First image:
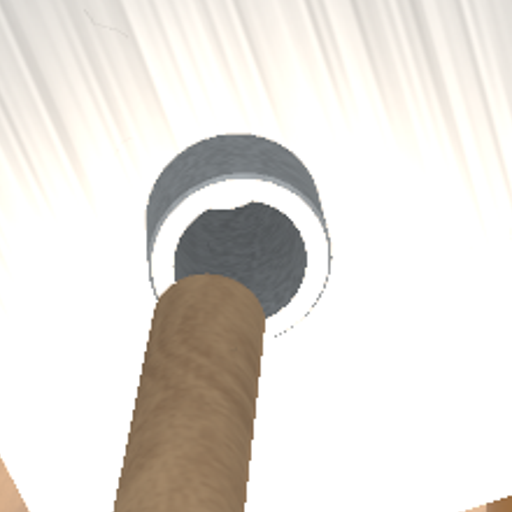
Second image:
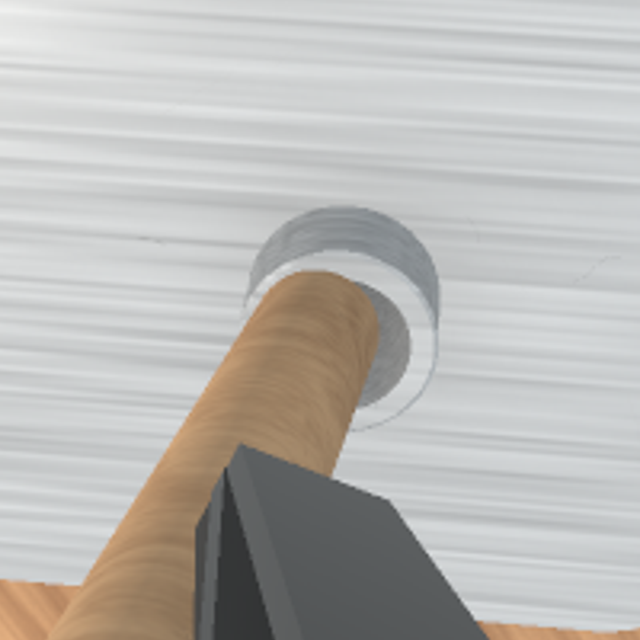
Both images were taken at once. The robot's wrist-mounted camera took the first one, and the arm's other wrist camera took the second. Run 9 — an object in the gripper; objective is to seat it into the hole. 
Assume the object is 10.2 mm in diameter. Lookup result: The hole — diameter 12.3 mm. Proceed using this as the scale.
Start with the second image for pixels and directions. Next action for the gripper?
Swing the object's back end 5° right and 10° away from the camera, pivoting on its tip. Move the object 1.9 mm right and 3.9 mm away from the camera. Then guide it straight in.
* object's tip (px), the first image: (208, 323)
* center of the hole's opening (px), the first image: (240, 264)
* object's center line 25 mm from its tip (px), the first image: (180, 503)
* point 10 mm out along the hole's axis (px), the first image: (247, 312)
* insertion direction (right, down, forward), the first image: [0.00, -0.60, 0.80]
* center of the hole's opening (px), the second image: (337, 345)
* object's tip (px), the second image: (316, 331)
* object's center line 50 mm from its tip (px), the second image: (201, 566)
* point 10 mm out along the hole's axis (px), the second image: (331, 400)
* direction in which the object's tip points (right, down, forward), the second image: [0.17, -0.29, 0.94]
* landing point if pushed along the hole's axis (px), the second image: (320, 301)
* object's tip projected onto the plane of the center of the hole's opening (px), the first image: (205, 295)
